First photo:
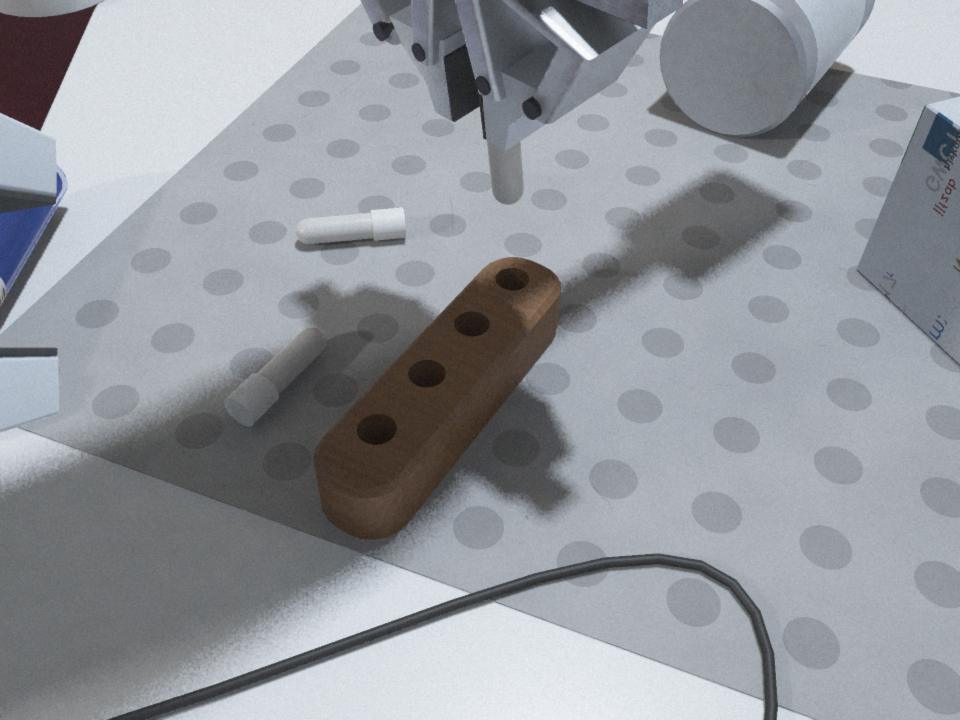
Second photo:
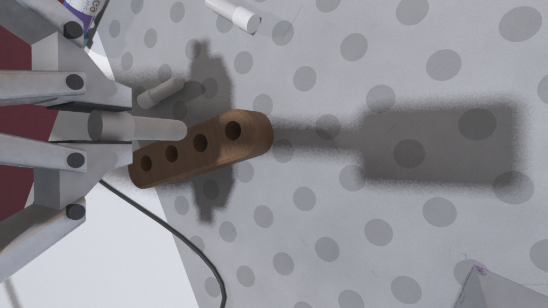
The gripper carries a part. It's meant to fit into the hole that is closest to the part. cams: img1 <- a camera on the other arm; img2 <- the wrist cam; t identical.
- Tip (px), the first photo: (509, 200)
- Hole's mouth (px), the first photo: (512, 279)
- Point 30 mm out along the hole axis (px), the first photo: (516, 198)
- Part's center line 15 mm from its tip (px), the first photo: (505, 156)
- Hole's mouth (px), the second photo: (232, 130)
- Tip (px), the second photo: (184, 130)
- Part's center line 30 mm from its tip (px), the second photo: (117, 126)
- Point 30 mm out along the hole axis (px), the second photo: (192, 129)
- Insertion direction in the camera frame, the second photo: [0.47, -0.05, 0.88]
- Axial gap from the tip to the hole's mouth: 31.1 mm
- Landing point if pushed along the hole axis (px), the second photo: (227, 131)
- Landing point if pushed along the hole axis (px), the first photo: (504, 284)
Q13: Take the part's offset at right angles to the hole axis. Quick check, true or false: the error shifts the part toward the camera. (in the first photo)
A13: True
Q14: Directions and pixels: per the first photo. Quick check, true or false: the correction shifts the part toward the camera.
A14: False
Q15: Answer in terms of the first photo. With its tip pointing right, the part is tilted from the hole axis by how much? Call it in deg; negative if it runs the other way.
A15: 6
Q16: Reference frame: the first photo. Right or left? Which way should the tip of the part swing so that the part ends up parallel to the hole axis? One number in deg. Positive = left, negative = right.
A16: 6
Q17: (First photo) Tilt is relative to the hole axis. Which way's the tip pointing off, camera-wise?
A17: Away from the camera.
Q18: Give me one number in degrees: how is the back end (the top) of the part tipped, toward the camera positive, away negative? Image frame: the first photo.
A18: +3°
